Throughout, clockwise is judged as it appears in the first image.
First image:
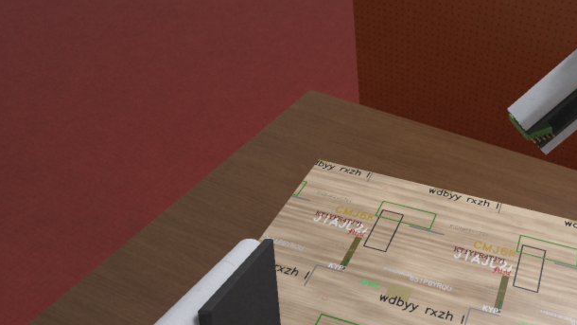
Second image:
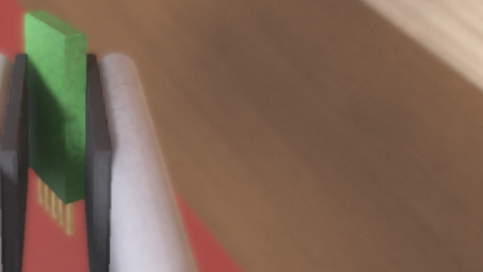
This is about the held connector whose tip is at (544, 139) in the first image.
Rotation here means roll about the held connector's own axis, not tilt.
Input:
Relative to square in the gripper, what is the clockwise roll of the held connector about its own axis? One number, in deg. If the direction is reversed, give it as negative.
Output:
27.3
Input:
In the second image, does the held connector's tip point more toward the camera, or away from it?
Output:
Away
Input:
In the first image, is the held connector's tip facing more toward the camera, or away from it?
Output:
Toward
